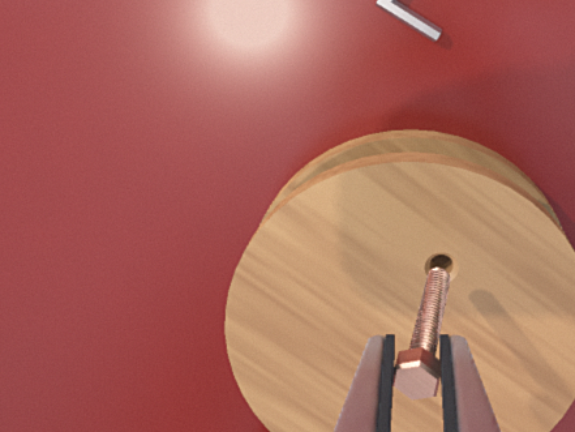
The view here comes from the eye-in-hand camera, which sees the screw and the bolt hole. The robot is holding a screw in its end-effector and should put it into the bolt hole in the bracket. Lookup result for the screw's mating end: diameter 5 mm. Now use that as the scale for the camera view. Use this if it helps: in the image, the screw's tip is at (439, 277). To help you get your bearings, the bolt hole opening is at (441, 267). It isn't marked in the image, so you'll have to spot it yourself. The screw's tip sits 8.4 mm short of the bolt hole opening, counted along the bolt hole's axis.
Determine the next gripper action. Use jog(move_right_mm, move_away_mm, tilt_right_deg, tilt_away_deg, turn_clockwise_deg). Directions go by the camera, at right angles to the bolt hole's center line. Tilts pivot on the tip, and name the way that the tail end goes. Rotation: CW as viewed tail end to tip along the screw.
jog(0.7, 2.7, 11, -7, 0)

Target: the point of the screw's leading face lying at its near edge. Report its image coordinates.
(438, 267)

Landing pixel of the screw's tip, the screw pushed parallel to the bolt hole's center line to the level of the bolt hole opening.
(437, 257)

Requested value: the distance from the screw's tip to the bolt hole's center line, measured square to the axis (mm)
2.8 mm
